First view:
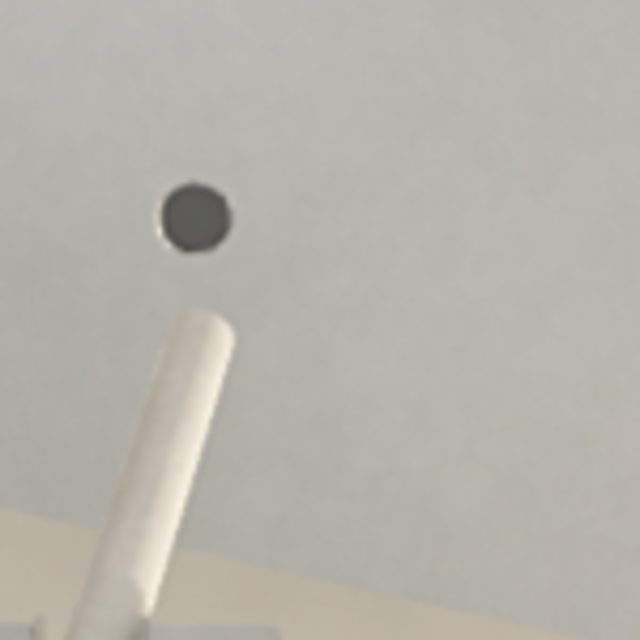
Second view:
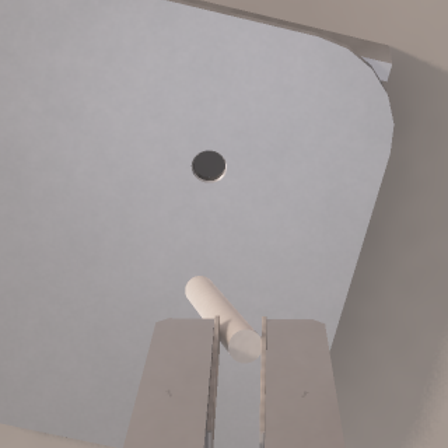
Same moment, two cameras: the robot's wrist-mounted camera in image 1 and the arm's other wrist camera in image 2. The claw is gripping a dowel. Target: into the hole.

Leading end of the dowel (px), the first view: (200, 336)
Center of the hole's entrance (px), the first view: (194, 219)
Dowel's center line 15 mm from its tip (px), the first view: (153, 481)
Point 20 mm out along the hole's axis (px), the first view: (198, 298)
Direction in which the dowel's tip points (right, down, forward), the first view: [0.19, -0.61, 0.77]
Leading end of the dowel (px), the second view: (199, 290)
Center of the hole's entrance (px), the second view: (209, 166)
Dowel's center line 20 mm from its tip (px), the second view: (223, 319)
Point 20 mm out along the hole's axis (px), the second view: (203, 221)
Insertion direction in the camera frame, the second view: [0.00, -0.45, 0.89]
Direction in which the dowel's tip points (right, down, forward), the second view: [-0.20, -0.16, 0.97]
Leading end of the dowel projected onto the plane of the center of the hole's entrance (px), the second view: (210, 181)
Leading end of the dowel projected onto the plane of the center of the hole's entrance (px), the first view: (192, 186)
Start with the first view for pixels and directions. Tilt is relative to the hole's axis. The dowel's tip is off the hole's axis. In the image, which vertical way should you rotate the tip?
Down
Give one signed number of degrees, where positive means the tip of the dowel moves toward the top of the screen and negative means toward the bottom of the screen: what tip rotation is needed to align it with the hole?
-17
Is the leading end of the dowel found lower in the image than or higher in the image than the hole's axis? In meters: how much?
Higher, 0.0025 m
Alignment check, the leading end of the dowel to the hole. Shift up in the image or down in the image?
Down
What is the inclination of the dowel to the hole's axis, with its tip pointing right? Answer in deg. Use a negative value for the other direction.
11
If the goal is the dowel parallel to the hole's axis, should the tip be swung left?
Yes
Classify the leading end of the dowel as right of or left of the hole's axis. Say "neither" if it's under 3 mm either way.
neither
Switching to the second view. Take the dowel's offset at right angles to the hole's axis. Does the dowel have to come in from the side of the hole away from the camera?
Yes
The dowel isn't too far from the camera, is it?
Yes, it is.
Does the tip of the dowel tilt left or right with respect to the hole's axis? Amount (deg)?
Left, 9°
